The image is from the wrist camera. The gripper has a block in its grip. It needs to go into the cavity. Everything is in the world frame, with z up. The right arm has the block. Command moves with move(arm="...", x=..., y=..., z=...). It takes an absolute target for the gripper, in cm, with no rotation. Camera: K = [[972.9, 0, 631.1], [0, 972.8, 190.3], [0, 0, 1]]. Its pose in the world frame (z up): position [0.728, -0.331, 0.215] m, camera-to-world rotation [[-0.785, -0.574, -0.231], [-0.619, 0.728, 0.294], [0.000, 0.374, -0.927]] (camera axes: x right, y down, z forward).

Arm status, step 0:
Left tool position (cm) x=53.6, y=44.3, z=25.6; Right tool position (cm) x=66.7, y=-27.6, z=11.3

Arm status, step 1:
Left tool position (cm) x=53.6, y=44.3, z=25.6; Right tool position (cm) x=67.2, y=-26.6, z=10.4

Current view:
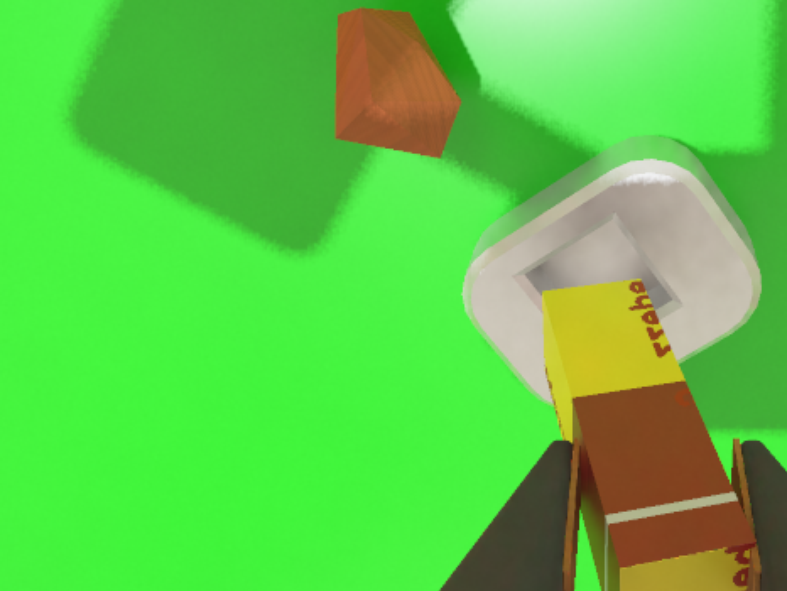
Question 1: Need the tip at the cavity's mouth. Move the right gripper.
move(arm="right", x=67.0, y=-26.5, z=8.9)
